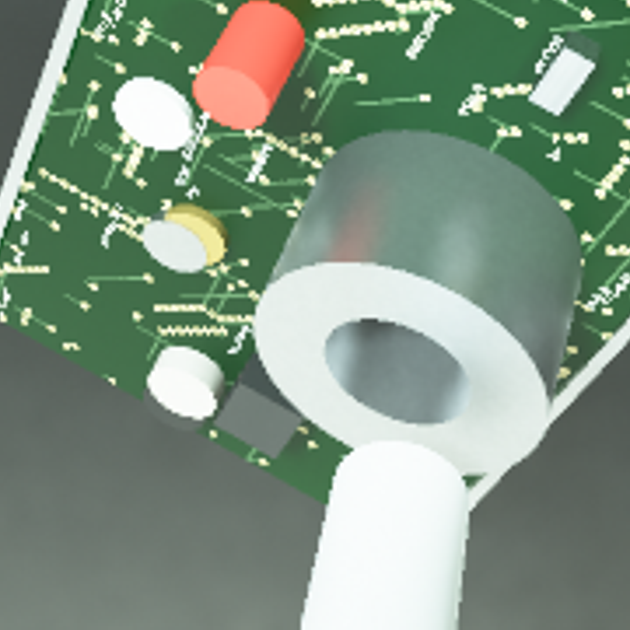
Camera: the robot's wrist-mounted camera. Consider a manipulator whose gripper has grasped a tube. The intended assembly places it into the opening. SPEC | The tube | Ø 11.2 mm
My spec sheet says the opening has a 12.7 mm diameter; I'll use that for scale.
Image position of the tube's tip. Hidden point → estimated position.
(401, 495)
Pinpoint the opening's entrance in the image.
(396, 373)
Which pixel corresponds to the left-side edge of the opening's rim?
(325, 343)
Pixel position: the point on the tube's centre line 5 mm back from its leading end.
(392, 547)
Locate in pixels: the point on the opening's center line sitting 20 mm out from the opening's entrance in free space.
(313, 610)
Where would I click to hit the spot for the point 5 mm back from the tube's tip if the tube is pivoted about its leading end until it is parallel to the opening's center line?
(382, 554)
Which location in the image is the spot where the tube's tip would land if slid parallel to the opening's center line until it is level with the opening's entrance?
(422, 430)
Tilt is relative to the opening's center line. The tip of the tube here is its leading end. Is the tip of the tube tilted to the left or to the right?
The tip is tilted to the left.
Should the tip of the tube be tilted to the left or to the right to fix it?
The tip should be tilted to the right.
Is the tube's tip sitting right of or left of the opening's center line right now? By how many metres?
right, 0.0035 m
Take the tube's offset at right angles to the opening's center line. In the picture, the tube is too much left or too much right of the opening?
Too much right
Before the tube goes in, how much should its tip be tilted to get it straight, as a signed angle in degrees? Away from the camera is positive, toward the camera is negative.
-13°
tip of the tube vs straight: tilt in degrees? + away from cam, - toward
+13°
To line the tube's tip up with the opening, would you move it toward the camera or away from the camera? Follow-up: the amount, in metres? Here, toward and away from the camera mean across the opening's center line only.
toward, 0.0061 m
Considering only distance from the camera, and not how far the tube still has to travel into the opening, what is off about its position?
It is too far from the camera
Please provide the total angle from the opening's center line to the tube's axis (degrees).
15°
